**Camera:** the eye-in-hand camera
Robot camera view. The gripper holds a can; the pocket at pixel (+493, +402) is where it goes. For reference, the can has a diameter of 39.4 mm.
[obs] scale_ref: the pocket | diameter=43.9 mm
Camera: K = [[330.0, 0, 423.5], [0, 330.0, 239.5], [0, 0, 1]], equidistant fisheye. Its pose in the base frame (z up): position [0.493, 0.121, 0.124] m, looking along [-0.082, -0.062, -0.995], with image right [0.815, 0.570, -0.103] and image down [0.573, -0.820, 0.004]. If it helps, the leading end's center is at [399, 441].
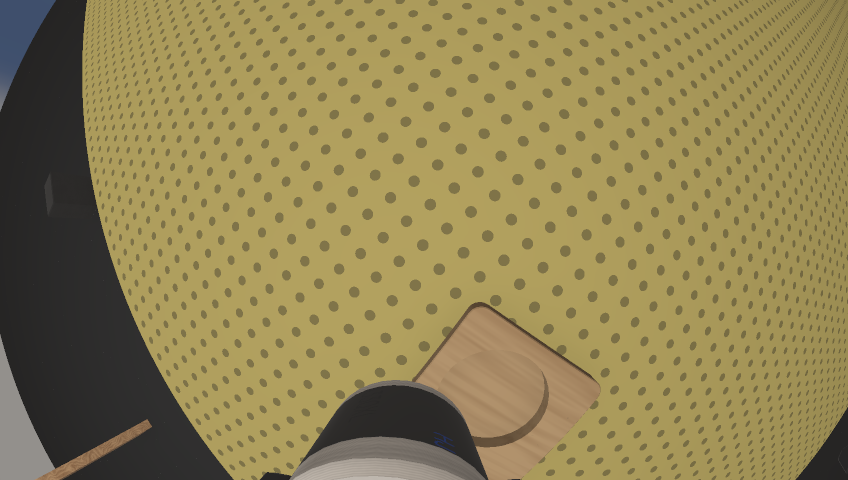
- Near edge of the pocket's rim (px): [496, 349]
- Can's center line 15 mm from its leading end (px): [396, 467]
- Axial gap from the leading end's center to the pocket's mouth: 35 mm
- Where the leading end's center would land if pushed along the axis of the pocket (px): [415, 389]

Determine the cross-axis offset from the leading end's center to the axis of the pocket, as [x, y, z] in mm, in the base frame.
[27.2, 13.0, 0.0]

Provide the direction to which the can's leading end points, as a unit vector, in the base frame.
[-0.01, -0.20, -0.98]

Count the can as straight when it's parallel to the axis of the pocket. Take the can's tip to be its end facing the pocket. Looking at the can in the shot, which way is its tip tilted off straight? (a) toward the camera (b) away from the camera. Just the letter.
b

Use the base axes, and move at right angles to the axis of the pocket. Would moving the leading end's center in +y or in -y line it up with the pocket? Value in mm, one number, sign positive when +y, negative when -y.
13

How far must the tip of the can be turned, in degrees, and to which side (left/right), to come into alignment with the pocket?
7 degrees, right

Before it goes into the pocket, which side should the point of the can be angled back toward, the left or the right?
It should be angled back toward the right.

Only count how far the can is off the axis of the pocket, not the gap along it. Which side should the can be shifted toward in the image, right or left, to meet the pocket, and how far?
Right, 30 mm

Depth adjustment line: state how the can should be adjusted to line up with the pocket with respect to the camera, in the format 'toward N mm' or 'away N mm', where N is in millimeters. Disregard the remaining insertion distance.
away 5 mm

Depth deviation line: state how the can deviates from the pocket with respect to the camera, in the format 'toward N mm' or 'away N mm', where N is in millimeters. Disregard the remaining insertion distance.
toward 5 mm
